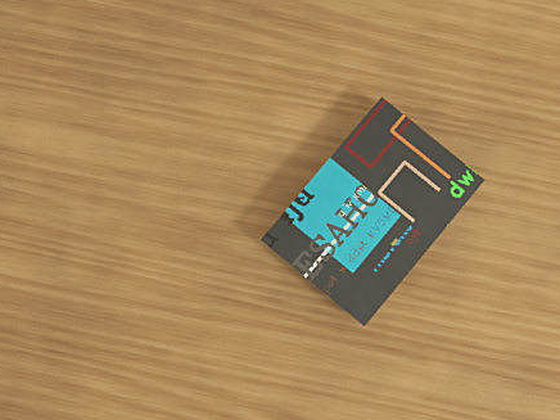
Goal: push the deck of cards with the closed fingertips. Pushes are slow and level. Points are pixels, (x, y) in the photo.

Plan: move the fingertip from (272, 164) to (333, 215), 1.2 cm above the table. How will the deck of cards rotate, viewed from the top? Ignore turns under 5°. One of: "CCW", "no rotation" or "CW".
CCW
